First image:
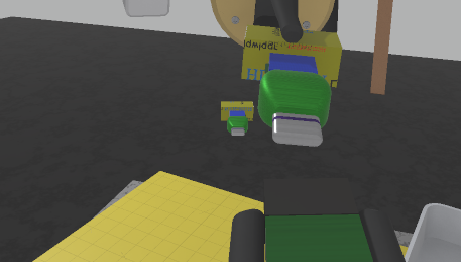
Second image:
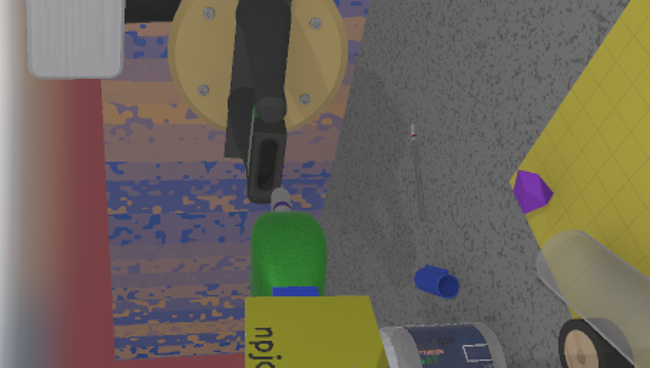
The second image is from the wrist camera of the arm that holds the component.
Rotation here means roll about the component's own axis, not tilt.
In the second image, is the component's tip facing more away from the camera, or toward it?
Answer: away
